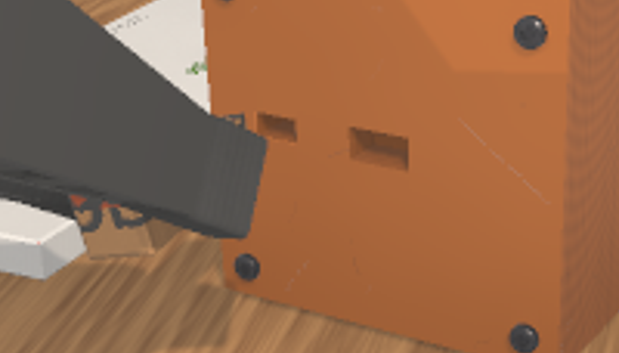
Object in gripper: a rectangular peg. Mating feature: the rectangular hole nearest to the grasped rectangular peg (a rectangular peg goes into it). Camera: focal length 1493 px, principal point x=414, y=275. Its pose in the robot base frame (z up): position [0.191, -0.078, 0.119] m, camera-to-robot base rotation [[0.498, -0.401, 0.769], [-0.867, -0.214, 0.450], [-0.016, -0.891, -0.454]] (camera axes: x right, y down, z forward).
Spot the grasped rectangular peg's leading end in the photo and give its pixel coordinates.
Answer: x=226, y=126
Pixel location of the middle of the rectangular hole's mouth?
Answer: x=275, y=128
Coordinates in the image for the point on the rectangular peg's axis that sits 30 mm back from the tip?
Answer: x=133, y=203
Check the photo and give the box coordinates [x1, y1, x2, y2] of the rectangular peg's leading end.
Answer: [202, 112, 250, 139]
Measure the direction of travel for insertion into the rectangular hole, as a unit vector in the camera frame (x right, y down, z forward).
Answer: [0.50, -0.40, 0.77]
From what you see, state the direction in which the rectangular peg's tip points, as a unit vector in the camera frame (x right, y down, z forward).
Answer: [0.30, -0.43, 0.85]
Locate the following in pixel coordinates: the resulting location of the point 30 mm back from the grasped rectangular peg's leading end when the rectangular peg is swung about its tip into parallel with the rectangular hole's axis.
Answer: x=94, y=198
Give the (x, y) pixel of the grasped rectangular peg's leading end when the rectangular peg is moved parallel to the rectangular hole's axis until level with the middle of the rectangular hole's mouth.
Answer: x=273, y=100
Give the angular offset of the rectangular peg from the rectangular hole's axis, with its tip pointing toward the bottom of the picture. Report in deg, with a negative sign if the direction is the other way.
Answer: -6
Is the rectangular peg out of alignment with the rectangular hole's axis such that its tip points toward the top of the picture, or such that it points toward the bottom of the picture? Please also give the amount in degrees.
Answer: Up, 6°
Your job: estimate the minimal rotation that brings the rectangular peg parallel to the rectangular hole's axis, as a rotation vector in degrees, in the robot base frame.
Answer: [0, -1, -12]
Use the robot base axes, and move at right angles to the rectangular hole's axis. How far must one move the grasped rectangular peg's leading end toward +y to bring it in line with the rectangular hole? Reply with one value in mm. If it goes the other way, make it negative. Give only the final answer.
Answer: -0.1
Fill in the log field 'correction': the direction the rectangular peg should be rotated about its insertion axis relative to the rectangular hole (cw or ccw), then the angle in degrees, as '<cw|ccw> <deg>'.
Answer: cw 13
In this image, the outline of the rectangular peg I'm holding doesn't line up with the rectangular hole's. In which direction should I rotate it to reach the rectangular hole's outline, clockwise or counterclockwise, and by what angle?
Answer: Clockwise, 13°.
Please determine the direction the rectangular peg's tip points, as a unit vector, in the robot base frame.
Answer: [0.98, 0.21, -0.01]
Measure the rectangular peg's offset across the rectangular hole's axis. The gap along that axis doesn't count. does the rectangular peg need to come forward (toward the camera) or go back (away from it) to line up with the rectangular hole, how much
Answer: back, 2.4 mm
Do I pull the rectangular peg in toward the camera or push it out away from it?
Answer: Push it out away from the camera, 2.4 mm.
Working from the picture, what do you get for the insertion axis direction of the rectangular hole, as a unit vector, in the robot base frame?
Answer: [1.00, 0.00, 0.00]
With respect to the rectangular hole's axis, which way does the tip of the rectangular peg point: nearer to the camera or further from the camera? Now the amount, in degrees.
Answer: Further, 11°
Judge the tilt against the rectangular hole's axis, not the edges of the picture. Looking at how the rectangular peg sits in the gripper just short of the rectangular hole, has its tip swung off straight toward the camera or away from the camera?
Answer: Its tip has swung 11° away from the camera.
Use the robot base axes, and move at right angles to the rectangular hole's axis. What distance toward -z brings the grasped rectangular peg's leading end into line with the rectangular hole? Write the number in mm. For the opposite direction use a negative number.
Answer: 4.5
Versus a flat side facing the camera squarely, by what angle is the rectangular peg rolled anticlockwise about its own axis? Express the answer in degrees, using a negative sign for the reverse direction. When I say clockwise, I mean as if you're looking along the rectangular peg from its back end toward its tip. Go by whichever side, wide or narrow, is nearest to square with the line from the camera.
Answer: -28
